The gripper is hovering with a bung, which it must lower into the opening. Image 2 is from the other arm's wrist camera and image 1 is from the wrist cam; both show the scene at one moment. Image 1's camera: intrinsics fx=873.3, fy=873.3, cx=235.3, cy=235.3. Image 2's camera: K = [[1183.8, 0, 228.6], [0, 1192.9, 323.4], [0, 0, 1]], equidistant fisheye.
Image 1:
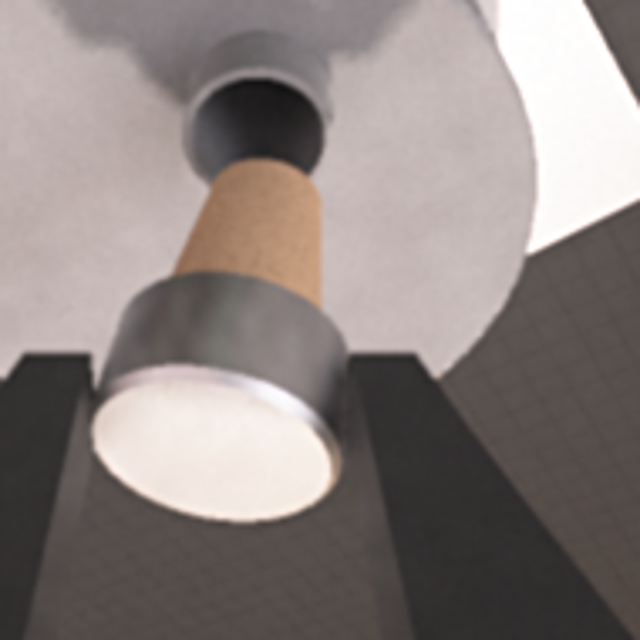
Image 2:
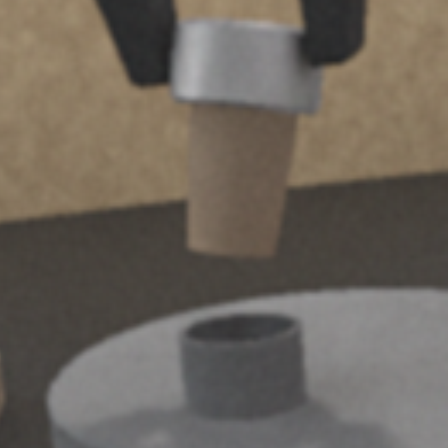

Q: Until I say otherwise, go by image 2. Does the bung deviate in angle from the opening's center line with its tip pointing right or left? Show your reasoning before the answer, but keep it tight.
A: Tip at [231, 250]
30 mm back along its center line: [246, 82]
If it were straight, that would be at [216, 82]
The difference has a component of 29.9 px right
At about 5.69 px/mm, that's 29.9 / 5.69 = 5.3 mm
Its rear end leans asin(5.3 / 30) = 10° that way, so its tip points left
Answer: left
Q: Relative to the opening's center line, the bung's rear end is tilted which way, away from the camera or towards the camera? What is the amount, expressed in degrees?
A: away, 5 degrees
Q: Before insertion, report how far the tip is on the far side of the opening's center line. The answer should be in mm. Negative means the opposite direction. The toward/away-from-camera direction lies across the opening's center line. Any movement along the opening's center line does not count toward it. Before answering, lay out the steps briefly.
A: Image 2: tip at [231, 250], opening at [239, 327]
Image 1: tip at [265, 204], opening at [257, 139]
Let g be the gap along the axis, d the offset away from image 2's camera, and s the offset to the right in image 2
s ≈ -0.2 mm
In image 2 it looks 13.8 mm out along the axis: 0.97 g + 0.26 d = 13.8
In image 1 it looks 8.7 mm out along the axis: 0.48 g + 0.8 d + 0.36 s = 8.7
Solving: g = 13.5 mm, d = 2.9 mm
Answer: 2.9
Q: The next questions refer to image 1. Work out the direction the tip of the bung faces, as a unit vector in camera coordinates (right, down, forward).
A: [0.17, -0.68, 0.72]
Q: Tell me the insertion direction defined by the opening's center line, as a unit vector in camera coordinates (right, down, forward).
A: [0.04, -0.57, 0.82]
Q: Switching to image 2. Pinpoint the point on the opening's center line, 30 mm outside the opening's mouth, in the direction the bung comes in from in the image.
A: [225, 160]
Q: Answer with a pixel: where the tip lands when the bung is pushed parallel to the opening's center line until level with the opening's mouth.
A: [237, 323]
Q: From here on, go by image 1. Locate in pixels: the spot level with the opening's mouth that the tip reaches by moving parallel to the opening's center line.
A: [266, 155]
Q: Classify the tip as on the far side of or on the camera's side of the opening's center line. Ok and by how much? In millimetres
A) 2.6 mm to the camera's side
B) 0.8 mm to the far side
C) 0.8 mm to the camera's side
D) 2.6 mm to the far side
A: D
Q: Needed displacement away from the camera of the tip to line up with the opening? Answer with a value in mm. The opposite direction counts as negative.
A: -2.6
